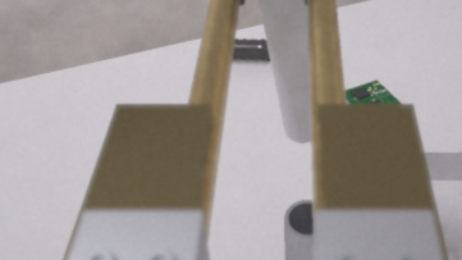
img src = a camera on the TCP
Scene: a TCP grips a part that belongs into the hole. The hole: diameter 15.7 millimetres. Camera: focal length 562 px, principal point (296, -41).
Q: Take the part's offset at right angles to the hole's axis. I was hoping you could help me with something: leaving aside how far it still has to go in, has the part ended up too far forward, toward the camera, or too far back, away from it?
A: forward

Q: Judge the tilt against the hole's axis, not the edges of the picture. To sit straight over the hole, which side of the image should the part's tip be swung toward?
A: Left

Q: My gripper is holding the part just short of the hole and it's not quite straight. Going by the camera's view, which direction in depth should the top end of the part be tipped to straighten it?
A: Away from the camera

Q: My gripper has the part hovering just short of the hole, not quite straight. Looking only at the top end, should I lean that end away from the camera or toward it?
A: Away from the camera.

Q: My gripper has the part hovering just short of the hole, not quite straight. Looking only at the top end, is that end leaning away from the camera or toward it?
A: Toward the camera.

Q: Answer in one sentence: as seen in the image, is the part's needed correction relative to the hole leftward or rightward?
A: Its needed correction is rightward.

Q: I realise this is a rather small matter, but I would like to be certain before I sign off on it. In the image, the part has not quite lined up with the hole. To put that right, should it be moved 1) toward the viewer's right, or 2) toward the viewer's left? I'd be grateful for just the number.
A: 1
